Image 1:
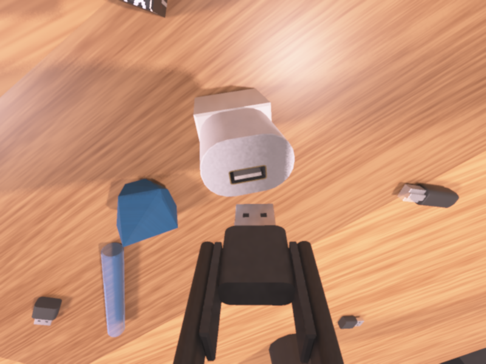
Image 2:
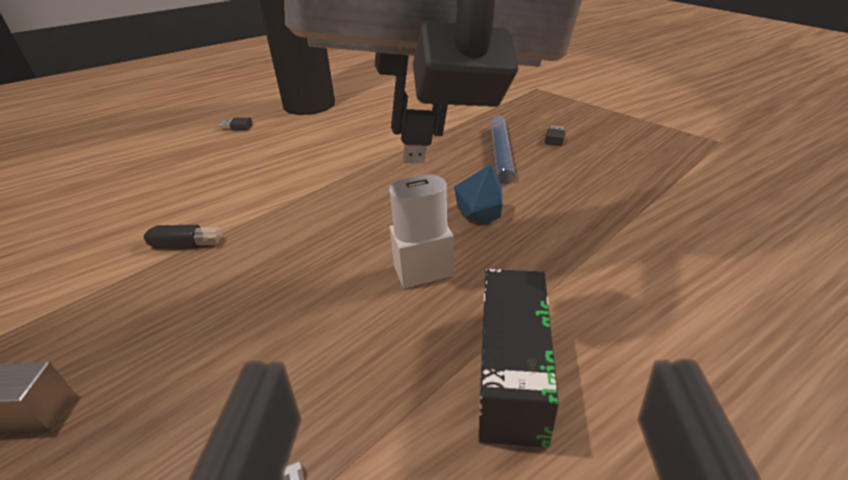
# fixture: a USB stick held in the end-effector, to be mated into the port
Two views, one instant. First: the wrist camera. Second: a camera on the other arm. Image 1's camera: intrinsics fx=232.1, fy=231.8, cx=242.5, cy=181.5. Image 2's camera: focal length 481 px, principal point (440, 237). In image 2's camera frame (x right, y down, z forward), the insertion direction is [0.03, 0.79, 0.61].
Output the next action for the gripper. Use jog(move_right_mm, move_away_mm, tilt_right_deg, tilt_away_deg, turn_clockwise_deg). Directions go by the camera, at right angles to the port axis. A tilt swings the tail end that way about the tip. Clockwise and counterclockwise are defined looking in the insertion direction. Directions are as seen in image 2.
jog(1.3, -6.7, -11, -2, -4)

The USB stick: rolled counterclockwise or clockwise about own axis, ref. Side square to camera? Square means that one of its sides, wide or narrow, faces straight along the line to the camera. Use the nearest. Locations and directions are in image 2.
counterclockwise
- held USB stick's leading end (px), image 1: (254, 208)
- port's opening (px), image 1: (248, 174)
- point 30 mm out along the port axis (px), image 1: (270, 238)
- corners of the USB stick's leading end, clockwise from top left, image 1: (235, 203), (273, 203), (273, 213), (236, 214)
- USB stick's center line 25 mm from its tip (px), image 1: (255, 277)
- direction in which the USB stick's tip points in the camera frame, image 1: [0.03, -0.55, 0.84]
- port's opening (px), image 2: (417, 183)
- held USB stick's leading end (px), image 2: (413, 161)
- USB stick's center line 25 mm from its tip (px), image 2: (418, 120)
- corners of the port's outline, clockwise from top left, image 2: (405, 183), (426, 179), (428, 183), (407, 187)
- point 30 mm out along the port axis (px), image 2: (413, 135)
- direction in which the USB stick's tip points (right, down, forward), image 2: [-0.15, 0.82, 0.56]
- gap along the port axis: 10.4 mm
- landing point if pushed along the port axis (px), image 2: (414, 177)
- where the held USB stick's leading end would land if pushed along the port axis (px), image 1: (248, 190)
